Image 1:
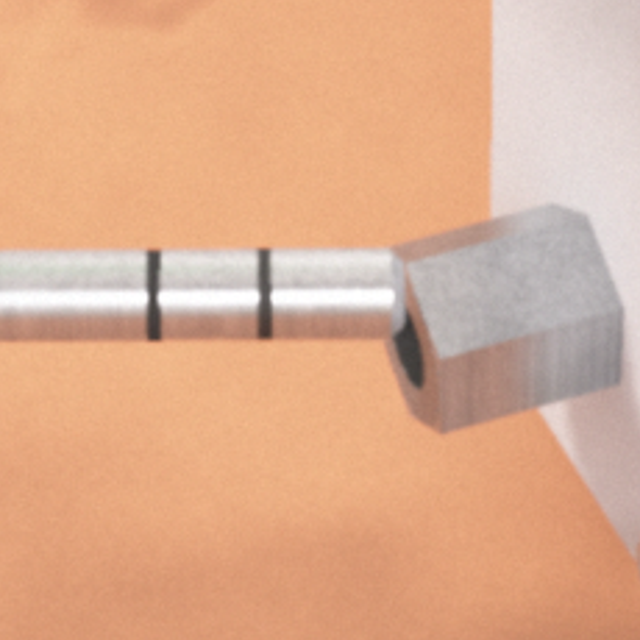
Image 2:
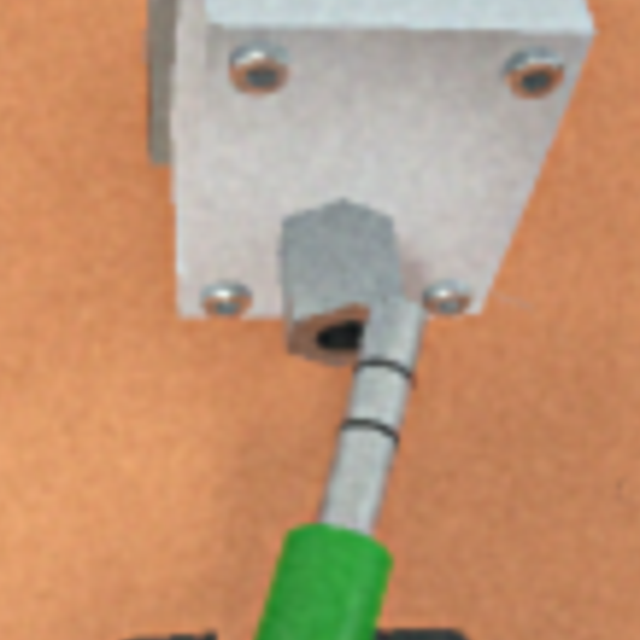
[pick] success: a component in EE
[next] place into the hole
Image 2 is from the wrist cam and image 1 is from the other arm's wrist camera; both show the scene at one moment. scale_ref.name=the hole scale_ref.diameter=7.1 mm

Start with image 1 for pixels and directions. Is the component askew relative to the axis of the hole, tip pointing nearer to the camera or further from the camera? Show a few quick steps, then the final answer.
If it were straight, the component would be seen about 75° from end-on
It's seen about 87° from end-on
Its tail end leans 87 - 75 = 12° further from the camera, so its tip points nearer to the camera
Final answer: Nearer
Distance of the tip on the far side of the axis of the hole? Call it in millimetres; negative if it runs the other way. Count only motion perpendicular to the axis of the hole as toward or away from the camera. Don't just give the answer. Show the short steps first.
Image 1: tip at (403, 293), hole at (407, 341)
Image 2: tip at (400, 309), hole at (346, 336)
Let g be the gap along the axis, d the offset away from image 1's camera, and s the offset downward in image 1
s ≈ -3.3 mm
In image 1 it looks -0.6 mm out along the axis: 0.97 g + 0.26 d = -0.6
In image 2 it looks 6.1 mm across the axis (right is positive): -0.85 d + 0.52 s = 6.1
Solving: g = 1.8 mm, d = -9.2 mm
Final answer: -9.2
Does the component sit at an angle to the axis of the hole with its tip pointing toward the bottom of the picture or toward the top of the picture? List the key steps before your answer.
Tip at (403, 293)
20 mm back along its center line: (111, 295)
If it were straight, that would be at (124, 369)
The difference has a component of 76.4 px toward the top of the picture
At about 14.77 px/mm, that's 76.4 / 14.77 = 5.2 mm
Its tail end leans asin(5.2 / 20) = 15° that way, so its tip points toward the bottom of the picture
Final answer: Down
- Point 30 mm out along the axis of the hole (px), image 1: (5, 452)
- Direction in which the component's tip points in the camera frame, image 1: [1.00, -0.01, -0.01]
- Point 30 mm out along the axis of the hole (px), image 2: (371, 586)
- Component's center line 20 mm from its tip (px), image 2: (361, 465)
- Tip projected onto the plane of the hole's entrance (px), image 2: (398, 295)
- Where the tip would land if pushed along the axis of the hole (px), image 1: (428, 286)
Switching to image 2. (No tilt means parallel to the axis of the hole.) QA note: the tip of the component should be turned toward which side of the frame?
Left
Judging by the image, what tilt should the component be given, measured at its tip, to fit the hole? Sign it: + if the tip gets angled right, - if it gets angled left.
-17°
